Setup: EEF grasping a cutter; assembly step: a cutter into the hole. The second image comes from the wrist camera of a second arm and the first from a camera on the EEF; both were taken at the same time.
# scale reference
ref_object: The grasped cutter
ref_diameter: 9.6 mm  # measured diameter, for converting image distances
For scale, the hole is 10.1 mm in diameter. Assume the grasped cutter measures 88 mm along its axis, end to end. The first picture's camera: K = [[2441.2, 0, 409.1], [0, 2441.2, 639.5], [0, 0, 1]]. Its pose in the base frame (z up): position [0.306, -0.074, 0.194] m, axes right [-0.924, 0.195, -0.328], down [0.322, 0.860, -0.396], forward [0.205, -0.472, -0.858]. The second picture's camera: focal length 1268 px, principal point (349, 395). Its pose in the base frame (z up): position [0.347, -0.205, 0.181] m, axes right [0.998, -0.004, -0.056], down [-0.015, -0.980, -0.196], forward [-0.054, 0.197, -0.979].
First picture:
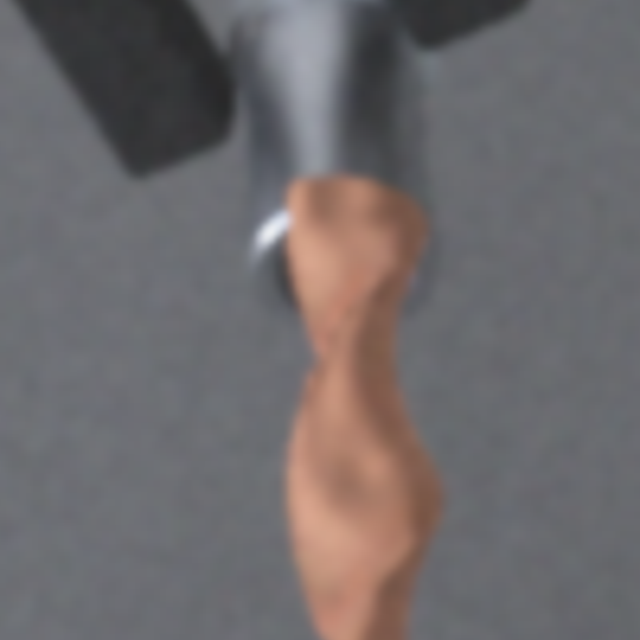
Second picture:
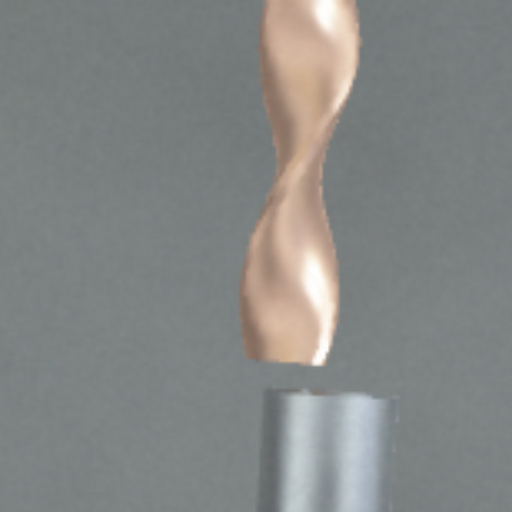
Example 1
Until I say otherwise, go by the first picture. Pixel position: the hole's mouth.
(345, 273)
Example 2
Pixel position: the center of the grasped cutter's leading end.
(357, 204)
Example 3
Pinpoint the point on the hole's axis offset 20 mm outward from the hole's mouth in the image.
(358, 482)
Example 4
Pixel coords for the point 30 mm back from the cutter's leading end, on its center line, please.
(367, 539)
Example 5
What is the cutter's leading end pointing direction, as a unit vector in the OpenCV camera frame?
[-0.03, -0.78, 0.62]
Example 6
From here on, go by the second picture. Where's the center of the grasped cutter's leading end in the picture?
(284, 362)
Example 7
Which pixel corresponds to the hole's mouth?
(330, 391)
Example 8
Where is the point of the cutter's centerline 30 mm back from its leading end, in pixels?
(309, 43)
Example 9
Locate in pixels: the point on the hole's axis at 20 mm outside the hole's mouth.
(342, 192)
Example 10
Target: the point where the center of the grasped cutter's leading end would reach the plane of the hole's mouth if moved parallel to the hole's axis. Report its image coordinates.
(282, 389)
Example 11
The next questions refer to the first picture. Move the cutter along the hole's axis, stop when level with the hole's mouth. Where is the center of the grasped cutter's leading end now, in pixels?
(356, 179)
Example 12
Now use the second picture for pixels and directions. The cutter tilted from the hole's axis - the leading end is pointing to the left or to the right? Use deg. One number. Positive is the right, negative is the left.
-1
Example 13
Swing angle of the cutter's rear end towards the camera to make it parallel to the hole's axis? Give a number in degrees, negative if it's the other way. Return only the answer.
-1
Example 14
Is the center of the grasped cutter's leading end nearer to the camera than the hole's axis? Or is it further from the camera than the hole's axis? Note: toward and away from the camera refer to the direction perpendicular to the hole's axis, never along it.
Nearer
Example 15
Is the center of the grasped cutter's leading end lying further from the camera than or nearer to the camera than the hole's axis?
Nearer
